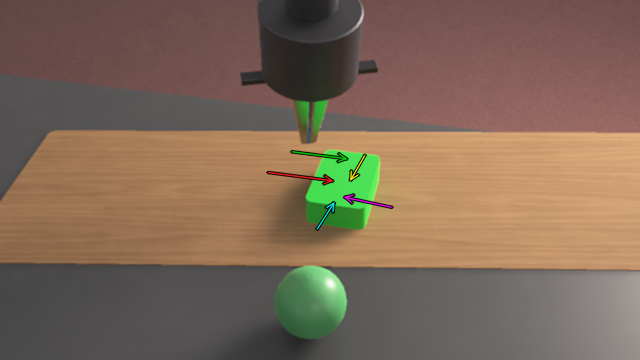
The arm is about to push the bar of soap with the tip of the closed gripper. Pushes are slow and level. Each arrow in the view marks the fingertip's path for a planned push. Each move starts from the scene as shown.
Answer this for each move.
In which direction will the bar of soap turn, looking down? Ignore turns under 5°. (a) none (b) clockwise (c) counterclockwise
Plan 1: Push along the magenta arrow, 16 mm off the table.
b
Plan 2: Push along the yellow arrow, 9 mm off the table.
a
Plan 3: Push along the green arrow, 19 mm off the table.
b
